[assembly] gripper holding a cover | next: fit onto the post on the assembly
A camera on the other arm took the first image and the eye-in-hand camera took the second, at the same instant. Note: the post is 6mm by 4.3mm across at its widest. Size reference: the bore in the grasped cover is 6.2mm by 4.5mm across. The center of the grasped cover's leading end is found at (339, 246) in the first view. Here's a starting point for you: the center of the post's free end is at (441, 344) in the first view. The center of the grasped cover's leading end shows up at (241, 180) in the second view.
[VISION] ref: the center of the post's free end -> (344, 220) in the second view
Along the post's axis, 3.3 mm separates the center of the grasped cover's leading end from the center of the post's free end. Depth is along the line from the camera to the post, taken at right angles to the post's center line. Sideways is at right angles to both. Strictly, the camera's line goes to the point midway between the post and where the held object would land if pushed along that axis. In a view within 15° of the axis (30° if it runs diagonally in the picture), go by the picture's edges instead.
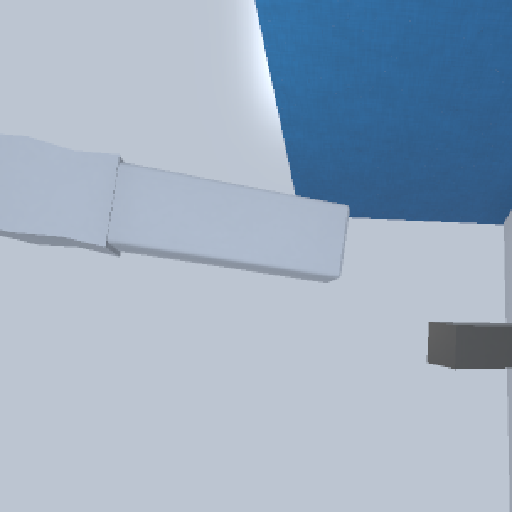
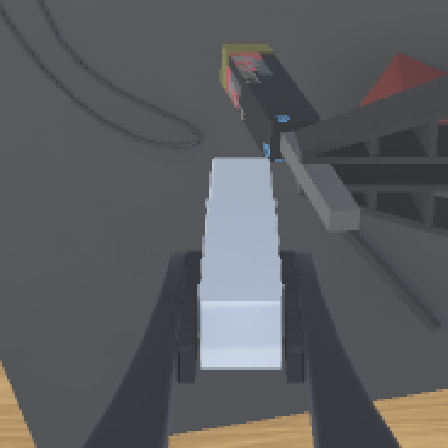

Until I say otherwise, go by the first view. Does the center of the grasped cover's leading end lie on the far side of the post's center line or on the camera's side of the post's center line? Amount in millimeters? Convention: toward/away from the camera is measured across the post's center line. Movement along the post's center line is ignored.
far side, 21 mm

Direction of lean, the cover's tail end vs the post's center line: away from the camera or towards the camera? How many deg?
away, 12°

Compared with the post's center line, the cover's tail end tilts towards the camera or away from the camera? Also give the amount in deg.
away, 12°

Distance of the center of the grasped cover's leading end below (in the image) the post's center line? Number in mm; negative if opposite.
-10

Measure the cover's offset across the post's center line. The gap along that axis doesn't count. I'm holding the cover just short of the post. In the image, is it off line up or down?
up

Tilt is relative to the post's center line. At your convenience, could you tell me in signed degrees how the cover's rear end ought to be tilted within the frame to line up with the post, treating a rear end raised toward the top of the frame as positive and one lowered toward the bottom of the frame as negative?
-6°

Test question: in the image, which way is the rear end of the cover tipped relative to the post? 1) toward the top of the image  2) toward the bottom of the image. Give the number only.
1
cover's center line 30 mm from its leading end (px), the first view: (58, 198)
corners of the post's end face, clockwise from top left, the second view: (330, 210), (361, 209), (358, 230), (328, 231)
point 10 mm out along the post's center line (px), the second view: (360, 245)
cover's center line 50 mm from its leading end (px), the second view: (241, 297)
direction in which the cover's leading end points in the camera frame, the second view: [0.00, -0.20, 0.98]
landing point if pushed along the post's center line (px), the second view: (237, 173)
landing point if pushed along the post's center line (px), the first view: (364, 248)

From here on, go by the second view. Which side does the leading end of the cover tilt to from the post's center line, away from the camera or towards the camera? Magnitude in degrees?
away, 11°

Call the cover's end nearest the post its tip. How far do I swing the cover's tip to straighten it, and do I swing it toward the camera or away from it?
11°, toward the camera
